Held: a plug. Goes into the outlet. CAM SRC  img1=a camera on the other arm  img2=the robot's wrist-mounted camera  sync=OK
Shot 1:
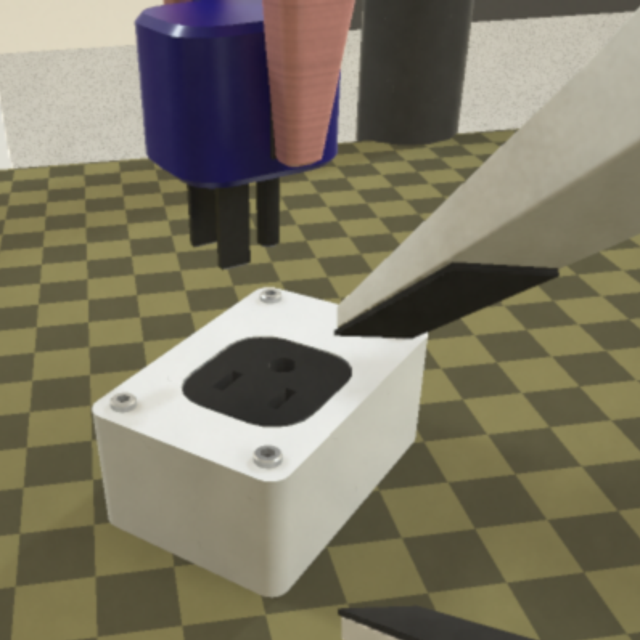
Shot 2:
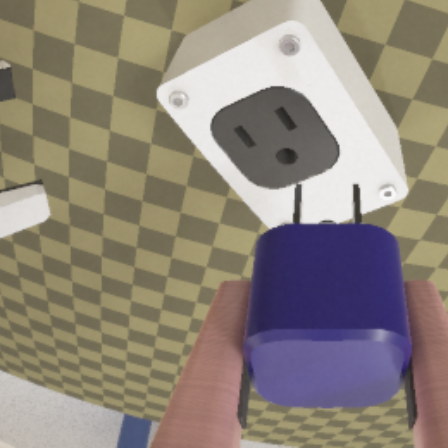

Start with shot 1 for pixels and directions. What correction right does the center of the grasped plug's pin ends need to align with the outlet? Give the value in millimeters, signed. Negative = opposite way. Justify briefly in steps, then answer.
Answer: Tip at (242, 249), outlet at (267, 377)
Gap along the axis ≈ 22.2 mm
Pushed straight in, it lands at (244, 346)
Its miss has a component of 22.4 px left
Scale that way ≈ 4.77 px/mm
Offset = 22.4 / 4.77 = 4.7 mm
Answer: 4.7
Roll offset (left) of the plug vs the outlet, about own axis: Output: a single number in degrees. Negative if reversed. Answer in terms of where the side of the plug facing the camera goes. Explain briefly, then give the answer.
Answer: Across its tip, its midline runs from (205, 258) to (278, 241)
Matched to the outlet, that would run from (219, 264) to (264, 235)
So it's rolled about 29° left
Answer: 29
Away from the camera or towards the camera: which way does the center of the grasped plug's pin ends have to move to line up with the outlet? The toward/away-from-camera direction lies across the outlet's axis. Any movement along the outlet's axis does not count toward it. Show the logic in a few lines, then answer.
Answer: Shot 1: tip at (242, 249), outlet at (267, 377)
Shot 2: tip at (327, 208), outlet at (275, 141)
Let g be the gap along the axis, d the offset away from shot 1's camera, and s the offset to the right in shot 1
s ≈ -4.7 mm
In shot 1 it looks 25.8 mm out along the axis: 0.85 g + 0.52 d + 0.01 s = 25.8
In shot 2 it looks 13.9 mm across the axis (right is positive): 0.95 d - 0.33 s = 13.9
Solving: g = 22.5 mm, d = 13.0 mm
Answer: Towards
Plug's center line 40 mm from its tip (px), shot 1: (237, 32)
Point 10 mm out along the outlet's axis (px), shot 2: (272, 166)
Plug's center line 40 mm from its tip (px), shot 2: (327, 361)
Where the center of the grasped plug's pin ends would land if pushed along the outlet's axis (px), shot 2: (327, 148)
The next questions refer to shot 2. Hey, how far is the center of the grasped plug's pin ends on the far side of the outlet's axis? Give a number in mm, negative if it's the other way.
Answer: 0.9
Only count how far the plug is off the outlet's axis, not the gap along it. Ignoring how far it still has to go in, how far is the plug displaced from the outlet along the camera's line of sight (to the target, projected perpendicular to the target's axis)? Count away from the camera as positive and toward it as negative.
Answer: +0.9 mm
